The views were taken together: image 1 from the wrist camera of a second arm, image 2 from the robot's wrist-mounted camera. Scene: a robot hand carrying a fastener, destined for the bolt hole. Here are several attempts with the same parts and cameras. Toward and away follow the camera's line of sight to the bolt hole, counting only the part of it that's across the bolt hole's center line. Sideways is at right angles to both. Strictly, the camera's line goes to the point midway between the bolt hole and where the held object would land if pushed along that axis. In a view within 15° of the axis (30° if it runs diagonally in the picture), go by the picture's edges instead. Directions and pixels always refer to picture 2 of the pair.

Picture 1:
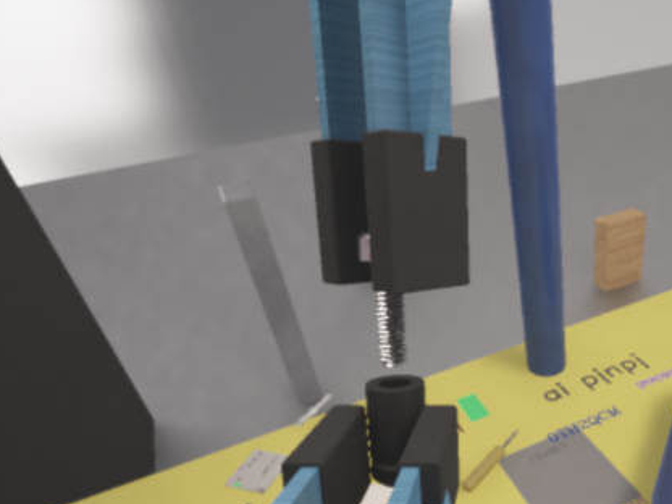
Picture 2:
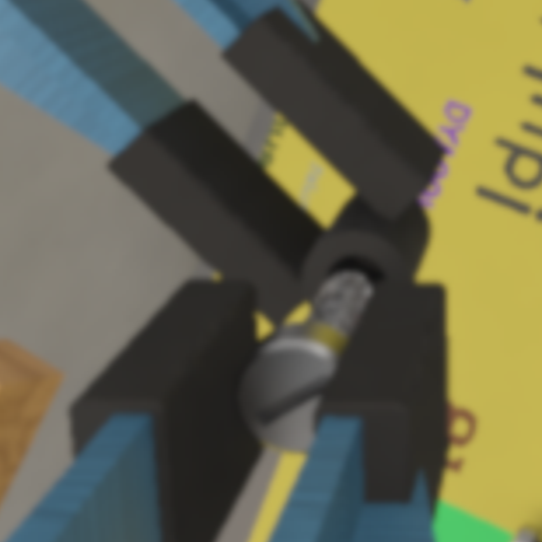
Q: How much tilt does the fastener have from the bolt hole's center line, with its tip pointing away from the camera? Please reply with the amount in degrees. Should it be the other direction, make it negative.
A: 0
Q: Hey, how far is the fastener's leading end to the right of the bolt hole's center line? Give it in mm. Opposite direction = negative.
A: 0.0
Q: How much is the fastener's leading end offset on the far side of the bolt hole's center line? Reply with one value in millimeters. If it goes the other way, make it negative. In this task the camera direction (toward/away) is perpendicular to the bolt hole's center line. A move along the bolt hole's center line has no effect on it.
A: 0.0
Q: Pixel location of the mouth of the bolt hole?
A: (356,283)
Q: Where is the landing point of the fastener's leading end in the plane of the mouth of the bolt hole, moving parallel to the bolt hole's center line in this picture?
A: (356,283)

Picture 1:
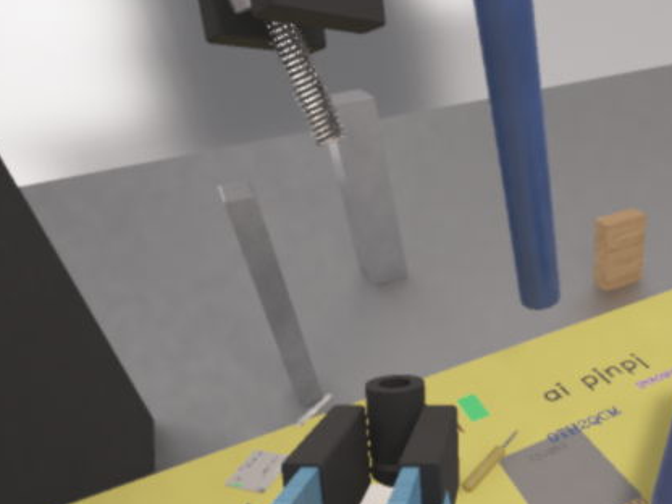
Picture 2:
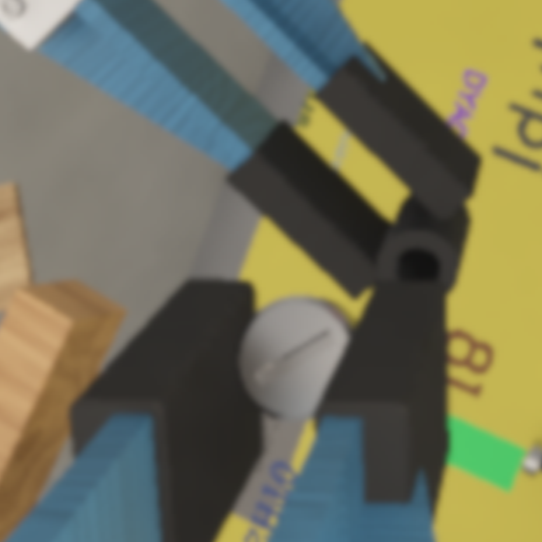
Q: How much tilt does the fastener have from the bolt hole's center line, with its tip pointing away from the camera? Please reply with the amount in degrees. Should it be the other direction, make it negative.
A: 23
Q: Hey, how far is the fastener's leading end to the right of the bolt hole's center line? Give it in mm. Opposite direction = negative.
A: -5.3
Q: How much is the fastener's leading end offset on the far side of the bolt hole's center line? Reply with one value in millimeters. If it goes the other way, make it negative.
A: -12.8
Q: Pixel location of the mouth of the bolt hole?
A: (418,268)
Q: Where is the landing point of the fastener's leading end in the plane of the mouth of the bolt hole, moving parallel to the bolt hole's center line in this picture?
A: (412,204)
